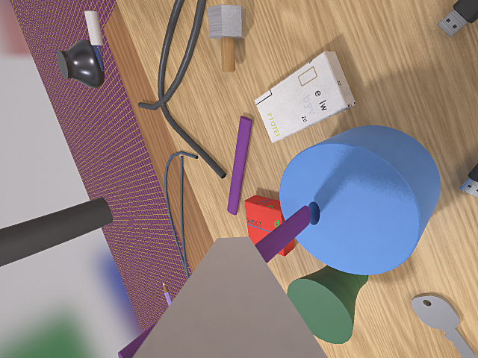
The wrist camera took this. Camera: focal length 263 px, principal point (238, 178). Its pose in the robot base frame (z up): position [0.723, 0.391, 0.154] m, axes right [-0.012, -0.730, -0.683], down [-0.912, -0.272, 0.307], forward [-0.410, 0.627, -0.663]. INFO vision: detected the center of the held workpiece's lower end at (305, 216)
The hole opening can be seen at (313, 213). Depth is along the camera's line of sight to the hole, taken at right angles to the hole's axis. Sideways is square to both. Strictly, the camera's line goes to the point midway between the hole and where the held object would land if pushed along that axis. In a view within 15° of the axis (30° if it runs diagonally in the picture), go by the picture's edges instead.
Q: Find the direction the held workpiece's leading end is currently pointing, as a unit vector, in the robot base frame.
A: [0.00, 0.04, -1.00]
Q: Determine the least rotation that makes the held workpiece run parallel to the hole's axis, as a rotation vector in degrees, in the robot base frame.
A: [-2, 0, 0]
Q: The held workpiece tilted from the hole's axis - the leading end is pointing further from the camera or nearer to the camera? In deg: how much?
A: Further, 1°
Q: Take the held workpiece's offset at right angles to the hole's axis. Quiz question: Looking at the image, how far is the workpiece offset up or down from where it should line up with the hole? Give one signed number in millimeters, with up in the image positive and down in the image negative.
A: +1.4 mm
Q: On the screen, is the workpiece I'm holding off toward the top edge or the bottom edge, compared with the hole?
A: top
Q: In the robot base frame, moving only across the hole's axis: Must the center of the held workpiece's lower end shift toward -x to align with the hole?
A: Yes
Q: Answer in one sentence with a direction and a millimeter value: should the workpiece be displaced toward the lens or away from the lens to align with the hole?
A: It should be displaced 1.7 mm away from the lens.
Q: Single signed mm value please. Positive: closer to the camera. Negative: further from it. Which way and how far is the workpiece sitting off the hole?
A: 1.7
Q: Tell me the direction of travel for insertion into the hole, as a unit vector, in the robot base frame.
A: [0.00, 0.00, -1.00]
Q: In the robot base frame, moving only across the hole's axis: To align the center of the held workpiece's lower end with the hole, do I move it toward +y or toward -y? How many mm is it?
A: -y, 0.1 mm
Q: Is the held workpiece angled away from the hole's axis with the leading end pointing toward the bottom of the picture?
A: No
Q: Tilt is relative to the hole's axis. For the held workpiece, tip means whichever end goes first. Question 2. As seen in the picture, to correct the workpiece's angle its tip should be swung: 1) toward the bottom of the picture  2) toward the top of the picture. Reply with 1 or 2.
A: 1
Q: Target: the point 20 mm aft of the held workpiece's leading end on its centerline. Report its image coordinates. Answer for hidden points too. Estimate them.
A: (283, 234)
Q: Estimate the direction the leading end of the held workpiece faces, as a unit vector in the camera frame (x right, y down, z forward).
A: [0.66, -0.31, 0.69]
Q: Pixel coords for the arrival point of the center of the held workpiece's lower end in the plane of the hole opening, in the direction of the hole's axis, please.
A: (313, 209)
